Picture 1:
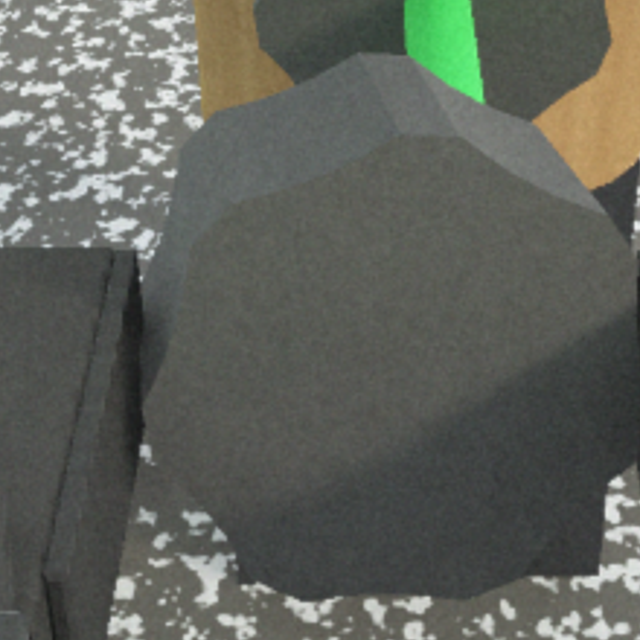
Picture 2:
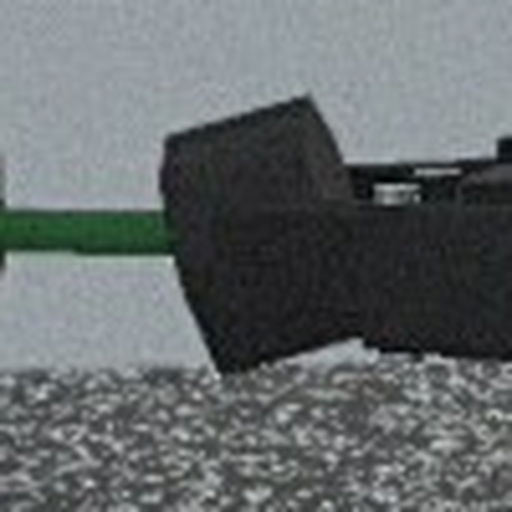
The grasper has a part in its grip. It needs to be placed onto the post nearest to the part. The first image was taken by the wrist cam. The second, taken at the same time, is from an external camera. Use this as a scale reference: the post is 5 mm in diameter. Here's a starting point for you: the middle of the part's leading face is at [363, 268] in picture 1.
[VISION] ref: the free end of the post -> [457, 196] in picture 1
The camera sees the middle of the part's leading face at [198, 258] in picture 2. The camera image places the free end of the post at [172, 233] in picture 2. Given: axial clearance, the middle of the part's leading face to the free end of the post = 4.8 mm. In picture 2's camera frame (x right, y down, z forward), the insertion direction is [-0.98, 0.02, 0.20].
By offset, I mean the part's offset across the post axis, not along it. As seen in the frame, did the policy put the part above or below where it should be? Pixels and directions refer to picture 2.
Below

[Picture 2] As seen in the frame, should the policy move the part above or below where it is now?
Above

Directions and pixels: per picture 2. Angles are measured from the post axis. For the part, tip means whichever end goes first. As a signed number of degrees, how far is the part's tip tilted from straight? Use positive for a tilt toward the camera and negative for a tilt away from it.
+5°

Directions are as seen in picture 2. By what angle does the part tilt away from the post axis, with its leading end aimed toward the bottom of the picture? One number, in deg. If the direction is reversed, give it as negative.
17

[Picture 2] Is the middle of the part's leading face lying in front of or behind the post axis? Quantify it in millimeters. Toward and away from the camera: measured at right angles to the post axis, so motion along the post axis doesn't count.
5.7 mm in front

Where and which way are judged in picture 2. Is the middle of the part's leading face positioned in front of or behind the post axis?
In front
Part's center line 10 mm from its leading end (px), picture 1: [388, 334]
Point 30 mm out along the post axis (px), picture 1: [495, 554]
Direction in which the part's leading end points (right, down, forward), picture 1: [-0.15, -0.30, 0.94]
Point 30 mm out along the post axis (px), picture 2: [435, 237]
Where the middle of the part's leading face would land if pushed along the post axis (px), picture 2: [156, 257]
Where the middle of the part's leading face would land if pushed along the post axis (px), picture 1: [362, 222]

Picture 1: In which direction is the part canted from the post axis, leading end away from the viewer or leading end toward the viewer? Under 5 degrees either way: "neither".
Away

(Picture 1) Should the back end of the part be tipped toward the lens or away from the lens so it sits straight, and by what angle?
Away from the lens, 16°
